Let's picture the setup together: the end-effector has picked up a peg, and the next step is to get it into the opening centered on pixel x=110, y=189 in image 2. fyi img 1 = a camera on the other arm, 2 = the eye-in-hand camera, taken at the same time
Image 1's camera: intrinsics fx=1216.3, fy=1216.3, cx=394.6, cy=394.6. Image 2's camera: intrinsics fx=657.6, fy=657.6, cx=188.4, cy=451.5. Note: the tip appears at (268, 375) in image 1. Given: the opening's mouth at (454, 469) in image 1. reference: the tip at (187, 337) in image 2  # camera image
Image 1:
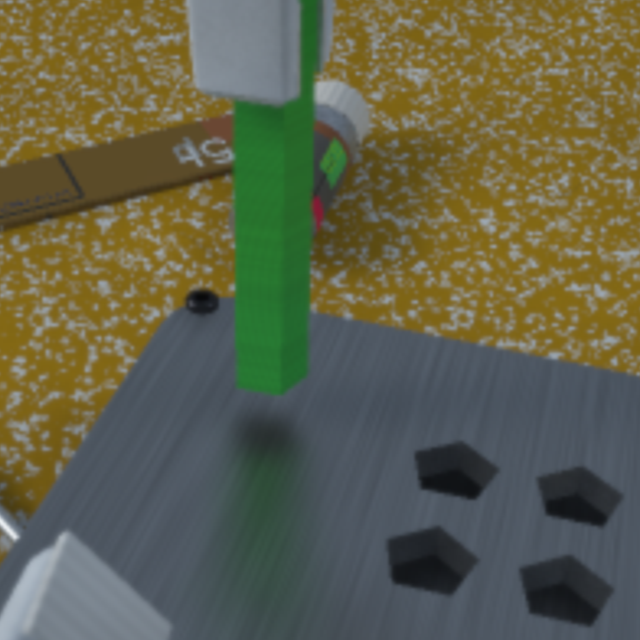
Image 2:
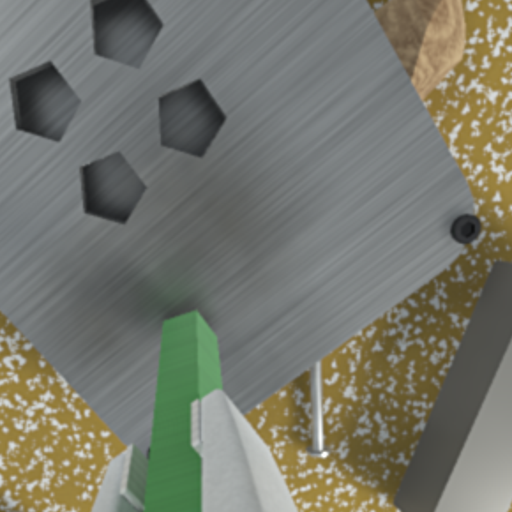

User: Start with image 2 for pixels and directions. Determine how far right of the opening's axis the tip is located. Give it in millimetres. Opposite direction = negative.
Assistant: 17
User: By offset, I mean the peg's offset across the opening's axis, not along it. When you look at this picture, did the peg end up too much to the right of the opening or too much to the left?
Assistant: right
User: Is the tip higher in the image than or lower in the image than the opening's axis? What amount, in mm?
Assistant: lower, 33 mm
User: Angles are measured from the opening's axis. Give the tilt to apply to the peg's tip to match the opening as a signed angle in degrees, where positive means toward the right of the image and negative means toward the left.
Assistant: -2°
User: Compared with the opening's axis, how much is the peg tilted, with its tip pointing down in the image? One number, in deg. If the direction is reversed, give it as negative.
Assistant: -5
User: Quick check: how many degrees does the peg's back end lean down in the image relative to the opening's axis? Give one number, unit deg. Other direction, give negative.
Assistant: 5
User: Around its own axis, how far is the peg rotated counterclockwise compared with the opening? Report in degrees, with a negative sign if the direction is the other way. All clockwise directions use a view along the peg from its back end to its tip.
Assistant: -1
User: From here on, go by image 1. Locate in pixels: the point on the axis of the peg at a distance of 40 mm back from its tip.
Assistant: (269, 170)
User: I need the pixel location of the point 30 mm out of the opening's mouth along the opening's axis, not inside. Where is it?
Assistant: (475, 332)
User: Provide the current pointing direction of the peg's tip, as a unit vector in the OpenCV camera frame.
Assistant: [-0.06, 0.83, 0.55]
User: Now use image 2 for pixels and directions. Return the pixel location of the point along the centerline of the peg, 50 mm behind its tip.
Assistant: (187, 435)
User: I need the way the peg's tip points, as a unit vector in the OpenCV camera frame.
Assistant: [0.00, -0.50, 0.87]
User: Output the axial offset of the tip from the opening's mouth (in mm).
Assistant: 7 mm
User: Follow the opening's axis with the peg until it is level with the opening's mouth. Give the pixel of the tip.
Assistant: (186, 329)
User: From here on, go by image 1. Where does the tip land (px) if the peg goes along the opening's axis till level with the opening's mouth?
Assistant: (267, 406)
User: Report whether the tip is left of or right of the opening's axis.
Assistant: left
